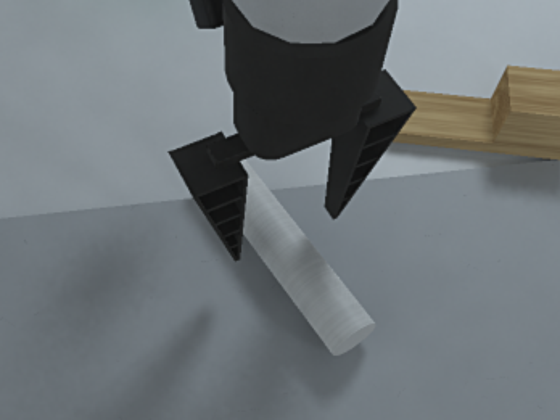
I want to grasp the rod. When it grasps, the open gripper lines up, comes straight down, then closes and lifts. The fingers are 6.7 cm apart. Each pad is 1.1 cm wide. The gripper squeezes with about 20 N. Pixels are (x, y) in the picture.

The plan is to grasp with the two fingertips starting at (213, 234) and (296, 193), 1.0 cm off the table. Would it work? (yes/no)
yes
